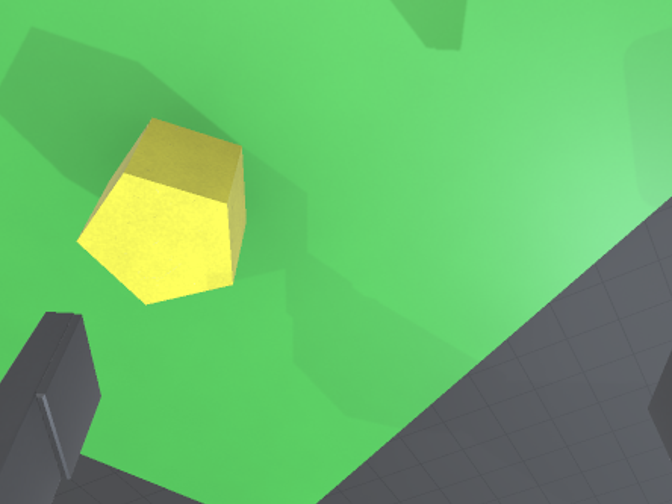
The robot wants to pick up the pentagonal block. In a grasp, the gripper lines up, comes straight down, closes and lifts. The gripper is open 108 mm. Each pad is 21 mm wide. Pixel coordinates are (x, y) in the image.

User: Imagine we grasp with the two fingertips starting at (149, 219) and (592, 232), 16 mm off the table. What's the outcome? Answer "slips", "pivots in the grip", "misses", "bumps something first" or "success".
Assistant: bumps something first
